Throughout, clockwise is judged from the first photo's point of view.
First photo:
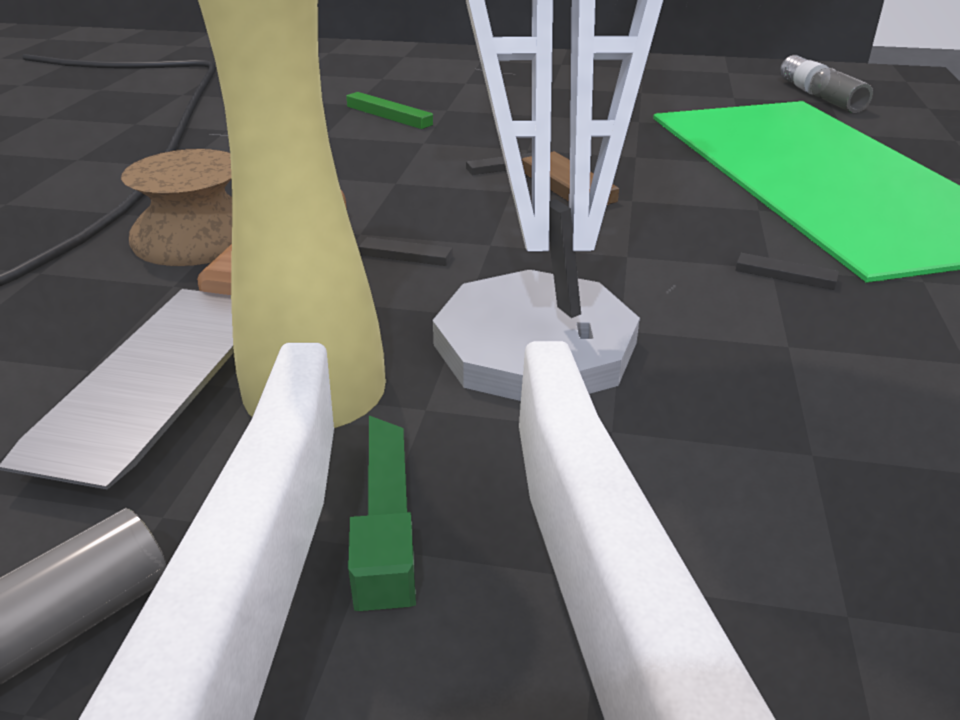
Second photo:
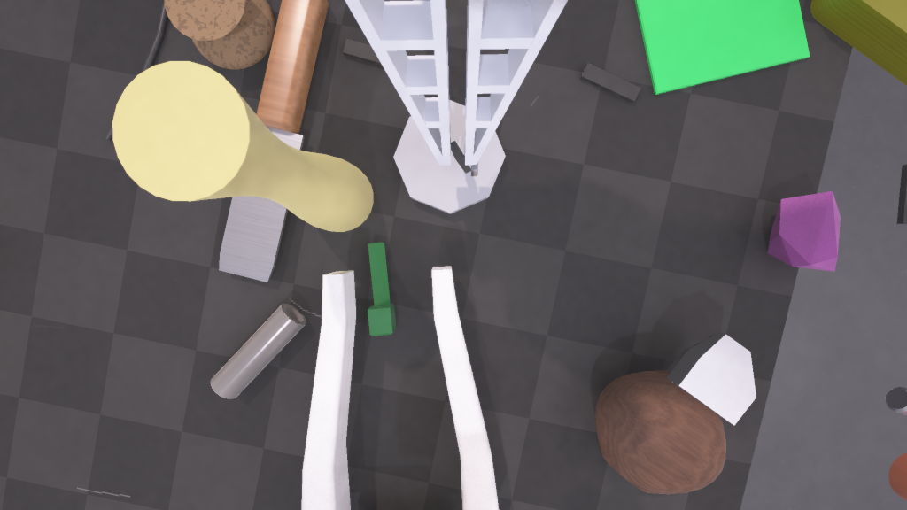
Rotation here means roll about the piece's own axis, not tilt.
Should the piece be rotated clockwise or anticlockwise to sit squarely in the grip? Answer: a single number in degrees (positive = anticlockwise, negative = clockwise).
-25

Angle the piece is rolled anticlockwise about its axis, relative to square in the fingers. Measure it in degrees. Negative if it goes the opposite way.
25
